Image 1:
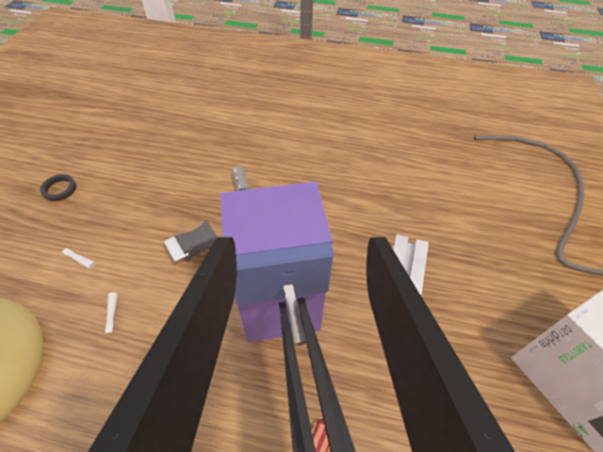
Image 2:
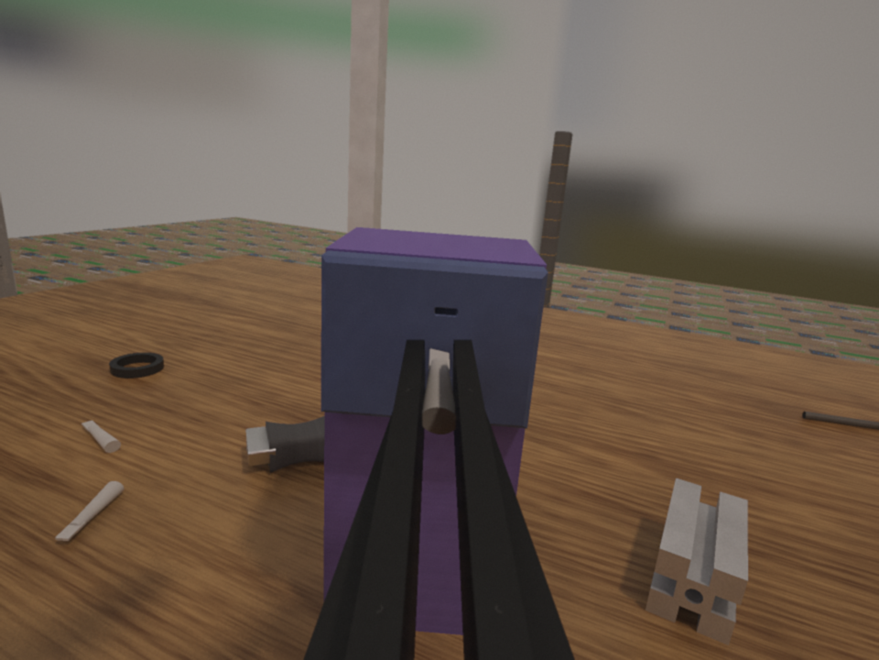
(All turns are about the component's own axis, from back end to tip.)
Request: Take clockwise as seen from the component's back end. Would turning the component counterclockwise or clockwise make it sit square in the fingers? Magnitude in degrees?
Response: Counterclockwise, 15°

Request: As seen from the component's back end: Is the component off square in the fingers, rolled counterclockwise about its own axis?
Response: No

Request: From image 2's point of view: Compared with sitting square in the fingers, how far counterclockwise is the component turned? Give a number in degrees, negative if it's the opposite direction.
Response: -15

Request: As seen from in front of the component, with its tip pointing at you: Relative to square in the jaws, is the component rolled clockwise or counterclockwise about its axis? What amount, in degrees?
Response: Counterclockwise, 15°
